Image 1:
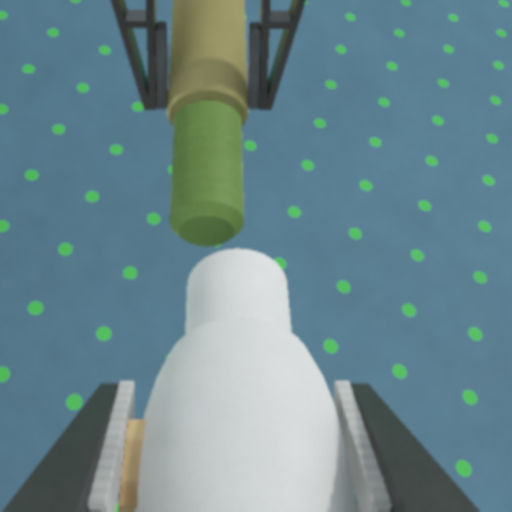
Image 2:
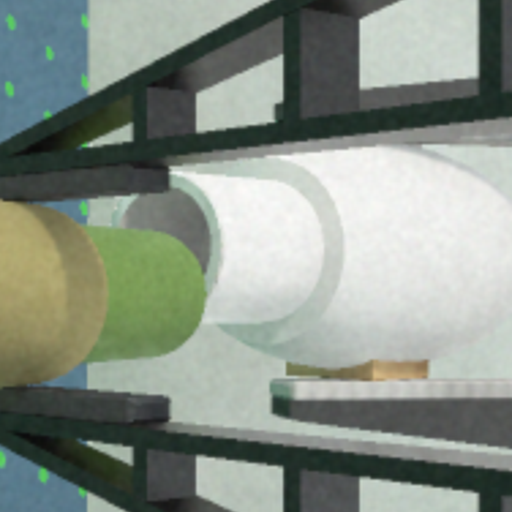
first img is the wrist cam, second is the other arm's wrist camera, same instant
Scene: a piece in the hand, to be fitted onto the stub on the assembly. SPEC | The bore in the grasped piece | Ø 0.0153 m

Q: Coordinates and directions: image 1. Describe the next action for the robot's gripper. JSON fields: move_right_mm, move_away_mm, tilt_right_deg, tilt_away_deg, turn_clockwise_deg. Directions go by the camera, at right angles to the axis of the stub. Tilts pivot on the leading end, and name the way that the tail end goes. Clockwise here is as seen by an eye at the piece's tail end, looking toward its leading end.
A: {"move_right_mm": -5.8, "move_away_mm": -3.4, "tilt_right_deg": 0, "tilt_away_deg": 16, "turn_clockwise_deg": 0}
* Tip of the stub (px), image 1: [206, 231]
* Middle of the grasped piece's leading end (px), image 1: [237, 286]
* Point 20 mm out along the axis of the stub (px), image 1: [206, 327]
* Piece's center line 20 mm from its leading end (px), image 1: [239, 370]
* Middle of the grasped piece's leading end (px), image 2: [161, 247]
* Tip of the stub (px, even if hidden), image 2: [152, 294]
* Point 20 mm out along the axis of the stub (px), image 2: [217, 294]
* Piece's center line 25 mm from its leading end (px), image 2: [283, 252]
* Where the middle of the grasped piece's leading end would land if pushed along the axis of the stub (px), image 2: [127, 244]
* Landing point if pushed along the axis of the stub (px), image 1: [236, 241]
